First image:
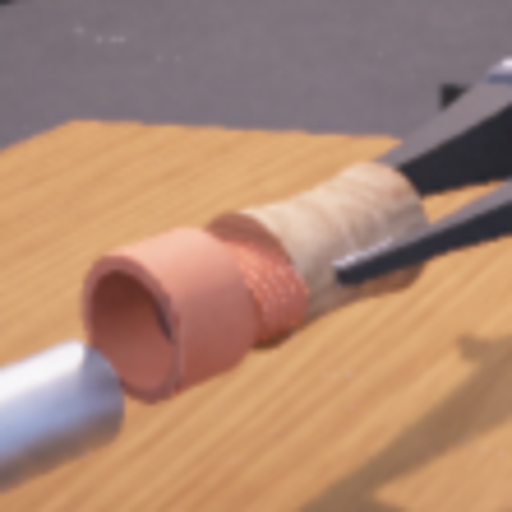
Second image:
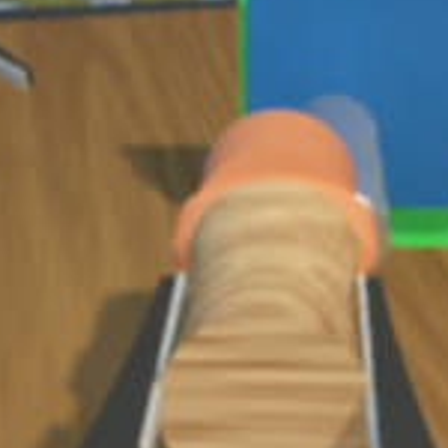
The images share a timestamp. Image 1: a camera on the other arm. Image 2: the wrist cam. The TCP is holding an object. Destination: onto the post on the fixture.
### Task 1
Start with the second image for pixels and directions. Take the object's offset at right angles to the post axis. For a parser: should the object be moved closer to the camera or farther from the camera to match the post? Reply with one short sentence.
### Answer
It should be moved farther from the camera.
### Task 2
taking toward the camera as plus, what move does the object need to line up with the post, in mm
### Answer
-14.6 mm
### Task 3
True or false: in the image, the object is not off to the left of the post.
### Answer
False
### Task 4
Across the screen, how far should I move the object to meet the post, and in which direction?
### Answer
11.4 mm to the right
